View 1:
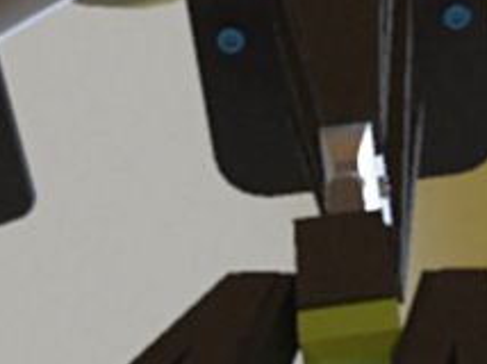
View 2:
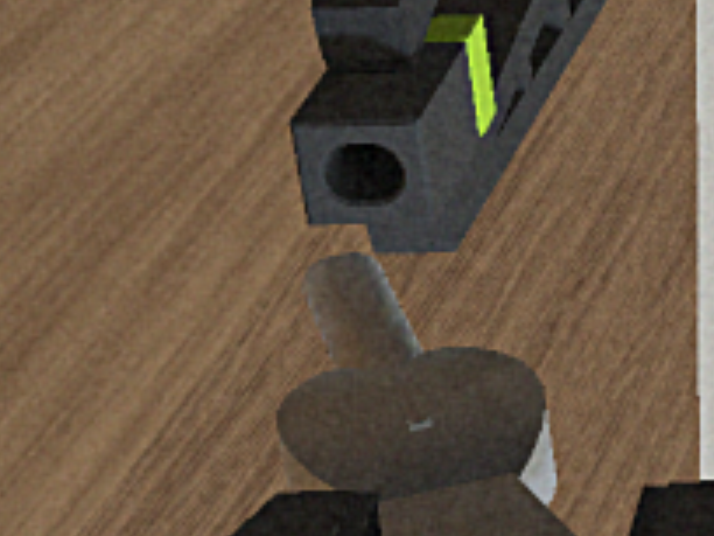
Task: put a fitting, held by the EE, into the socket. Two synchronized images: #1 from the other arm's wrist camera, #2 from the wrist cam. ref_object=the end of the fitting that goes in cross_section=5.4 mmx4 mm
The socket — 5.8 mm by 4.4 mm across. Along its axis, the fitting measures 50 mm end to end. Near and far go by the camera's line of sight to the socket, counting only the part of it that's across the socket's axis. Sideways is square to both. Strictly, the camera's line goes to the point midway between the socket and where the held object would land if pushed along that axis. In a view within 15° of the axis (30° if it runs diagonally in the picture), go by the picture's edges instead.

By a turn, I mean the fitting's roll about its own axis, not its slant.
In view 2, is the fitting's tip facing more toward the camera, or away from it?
away
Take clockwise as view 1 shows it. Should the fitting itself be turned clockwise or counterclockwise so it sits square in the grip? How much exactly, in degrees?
0 degrees
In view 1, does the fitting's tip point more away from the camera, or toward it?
toward
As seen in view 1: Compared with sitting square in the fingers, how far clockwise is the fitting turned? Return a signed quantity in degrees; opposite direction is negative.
0
